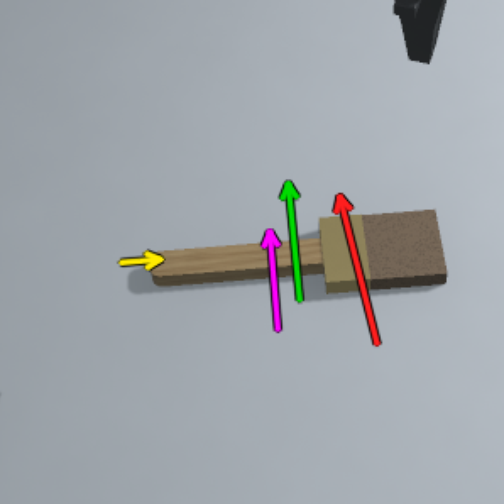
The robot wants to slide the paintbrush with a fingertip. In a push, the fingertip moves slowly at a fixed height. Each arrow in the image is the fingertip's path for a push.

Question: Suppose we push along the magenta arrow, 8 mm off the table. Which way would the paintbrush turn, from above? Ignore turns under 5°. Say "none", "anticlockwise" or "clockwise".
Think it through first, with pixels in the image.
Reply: The push goes from (278, 329) to (269, 231).
In the image, it goes mostly up.
The center of mass is at (324, 255).
The push's line passes left of the center of mass.
Pushing up, left of the center of mass, turns it clockwise.
Answer: clockwise
